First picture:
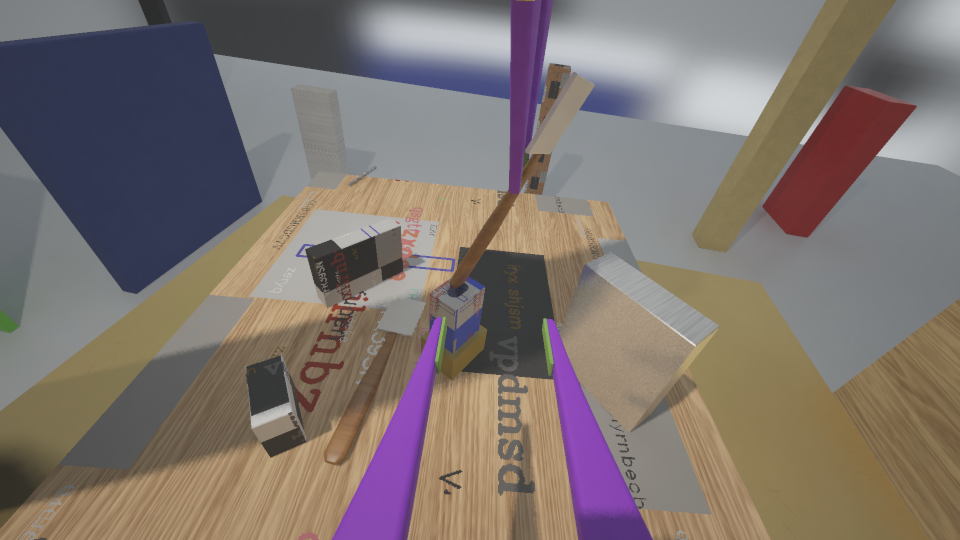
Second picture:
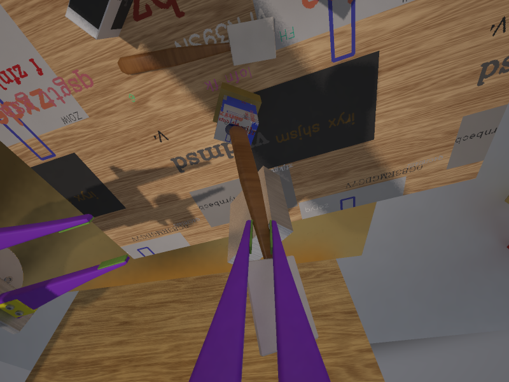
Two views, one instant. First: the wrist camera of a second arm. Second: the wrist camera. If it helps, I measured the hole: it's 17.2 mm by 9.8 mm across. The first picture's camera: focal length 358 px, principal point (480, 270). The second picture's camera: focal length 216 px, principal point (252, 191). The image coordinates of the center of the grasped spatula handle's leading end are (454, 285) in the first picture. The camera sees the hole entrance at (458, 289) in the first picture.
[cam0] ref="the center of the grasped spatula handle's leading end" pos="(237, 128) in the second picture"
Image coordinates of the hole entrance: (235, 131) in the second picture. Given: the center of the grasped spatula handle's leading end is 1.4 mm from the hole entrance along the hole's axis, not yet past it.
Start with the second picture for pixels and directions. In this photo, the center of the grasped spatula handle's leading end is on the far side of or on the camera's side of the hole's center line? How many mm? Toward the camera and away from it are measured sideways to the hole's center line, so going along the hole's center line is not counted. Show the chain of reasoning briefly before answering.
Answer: The second picture: leading end at (237, 128), hole at (235, 131)
The first picture: leading end at (454, 285), hole at (458, 289)
Let g be the gap along the axis, d the offset away from the second picture's camera, and s the offset to the right in the second picture
s ≈ 0.8 mm
In the second picture it looks -2.4 mm out along the axis: 0.39 g + 0.92 d - 0.01 s = -2.4
In the first picture it looks 2.5 mm out along the axis: 0.73 g - 0.27 d + 0.63 s = 2.5
Solving: g = 1.5 mm, d = -3.2 mm
=> 3.2 mm to the camera's side
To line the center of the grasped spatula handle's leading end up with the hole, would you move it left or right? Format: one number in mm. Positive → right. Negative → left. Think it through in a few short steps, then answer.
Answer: Leading end at (237, 128), hole at (235, 131)
Gap along the axis ≈ 1.4 mm
Pushed straight in, it lands at (237, 127)
Its miss has a component of 1.0 px right
Scale that way ≈ 1.26 px/mm
Offset = 1.0 / 1.26 = 0.8 mm
=> -0.8
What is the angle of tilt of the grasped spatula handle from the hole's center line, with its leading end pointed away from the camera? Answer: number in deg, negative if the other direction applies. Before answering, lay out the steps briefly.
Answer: Leading end at (237, 128)
50 mm back along its center line: (249, 180)
If it were straight, that would be at (236, 160)
The difference has a component of 21.9 px away from the camera
At about 1.33 px/mm, that's 21.9 / 1.33 = 16.5 mm
Its tail end leans asin(16.5 / 50) = 19° that way, so its leading end points towards the camera
=> -19
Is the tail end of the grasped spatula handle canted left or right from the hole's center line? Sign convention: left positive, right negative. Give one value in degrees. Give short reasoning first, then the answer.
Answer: Leading end at (237, 128)
50 mm back along its center line: (249, 180)
If it were straight, that would be at (236, 160)
The difference has a component of 15.3 px right
At about 1.57 px/mm, that's 15.3 / 1.57 = 9.7 mm
Its tail end leans asin(9.7 / 50) = 11° that way, so its leading end points left
=> -11
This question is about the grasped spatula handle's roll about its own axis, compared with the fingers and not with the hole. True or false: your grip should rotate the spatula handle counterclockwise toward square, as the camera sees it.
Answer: True
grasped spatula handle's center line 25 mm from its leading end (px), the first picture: (471, 259)
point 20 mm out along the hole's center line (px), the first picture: (459, 267)
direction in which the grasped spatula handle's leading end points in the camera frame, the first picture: [-0.47, 0.71, 0.53]
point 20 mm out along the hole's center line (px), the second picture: (235, 142)
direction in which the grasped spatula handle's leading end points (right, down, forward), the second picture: [-0.21, -0.84, 0.50]
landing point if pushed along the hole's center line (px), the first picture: (454, 287)
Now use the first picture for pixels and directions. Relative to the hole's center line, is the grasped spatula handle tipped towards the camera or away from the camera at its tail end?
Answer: away
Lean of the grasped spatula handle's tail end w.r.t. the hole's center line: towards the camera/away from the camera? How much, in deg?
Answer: 3° away
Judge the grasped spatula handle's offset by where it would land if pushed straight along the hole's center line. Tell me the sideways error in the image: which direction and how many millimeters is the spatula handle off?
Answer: Left, 2.6 mm
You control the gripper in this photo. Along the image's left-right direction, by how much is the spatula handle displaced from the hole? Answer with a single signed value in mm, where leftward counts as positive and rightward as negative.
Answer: +2.6 mm
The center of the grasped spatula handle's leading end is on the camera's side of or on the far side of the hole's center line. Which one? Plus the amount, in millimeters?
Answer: 2.1 mm to the far side
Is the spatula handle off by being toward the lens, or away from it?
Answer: Away from the lens, 2.1 mm.
